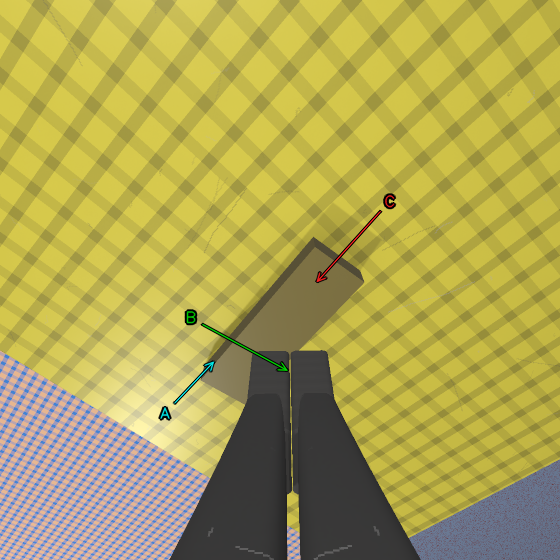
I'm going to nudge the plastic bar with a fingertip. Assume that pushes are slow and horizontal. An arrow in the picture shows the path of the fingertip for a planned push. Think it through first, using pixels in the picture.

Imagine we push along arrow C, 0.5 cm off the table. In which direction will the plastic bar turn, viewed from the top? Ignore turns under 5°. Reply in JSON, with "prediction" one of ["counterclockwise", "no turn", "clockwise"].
Center of mass: (277, 327)
Path: (380, 211) to (317, 281)
Looking along the push, its line passes 0.1 cm left of the center of mass.
That leaves almost no lever to turn it.
Answer: {"prediction": "no turn"}
